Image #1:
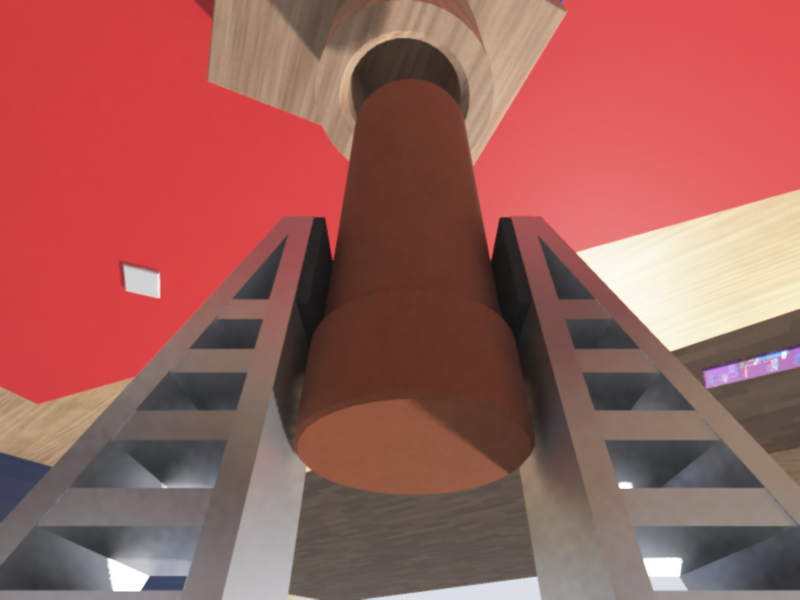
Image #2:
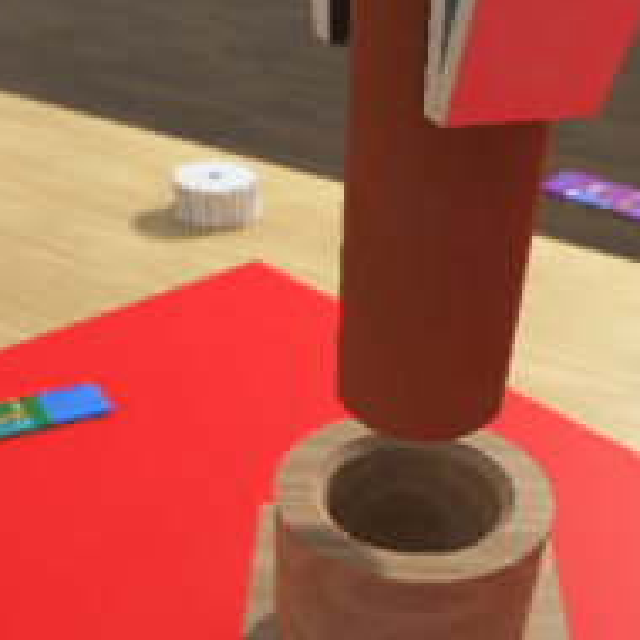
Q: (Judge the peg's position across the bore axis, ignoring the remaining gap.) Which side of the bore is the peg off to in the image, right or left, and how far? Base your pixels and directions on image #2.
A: Left, 0.7 mm

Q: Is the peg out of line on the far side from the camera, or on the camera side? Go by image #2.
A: On the far side from the camera, 1.1 mm.
